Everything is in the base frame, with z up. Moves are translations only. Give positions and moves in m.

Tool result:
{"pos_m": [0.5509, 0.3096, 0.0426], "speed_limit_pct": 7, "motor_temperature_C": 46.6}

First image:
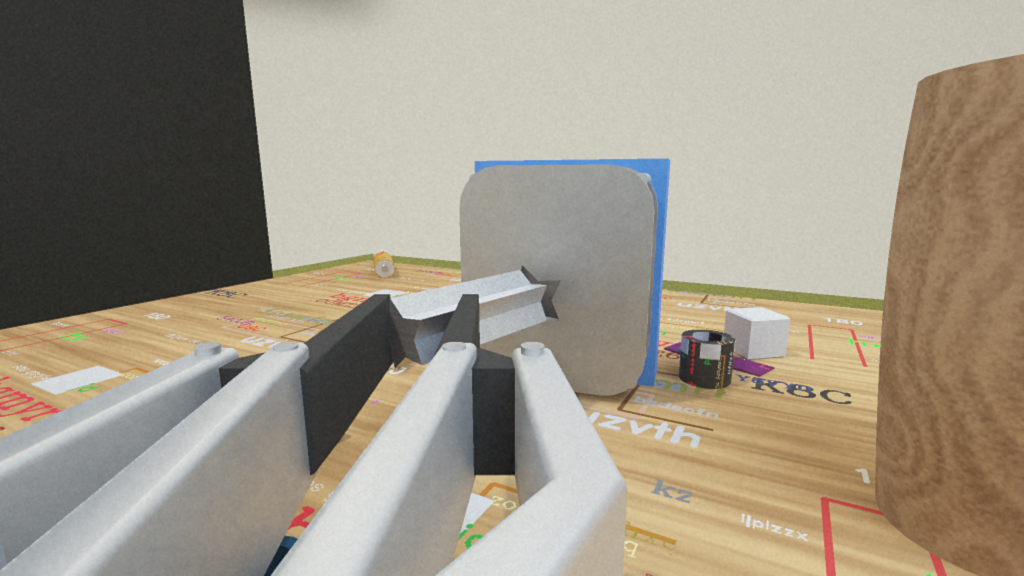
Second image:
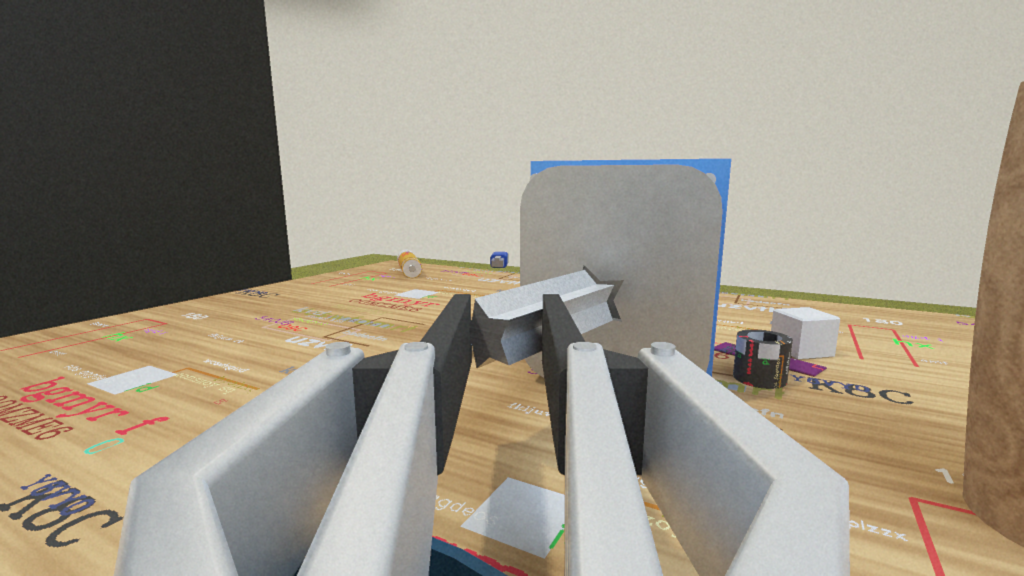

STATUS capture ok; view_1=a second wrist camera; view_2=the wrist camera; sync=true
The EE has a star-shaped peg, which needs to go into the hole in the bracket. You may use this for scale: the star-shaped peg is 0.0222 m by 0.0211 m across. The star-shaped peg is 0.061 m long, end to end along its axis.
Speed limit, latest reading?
7%
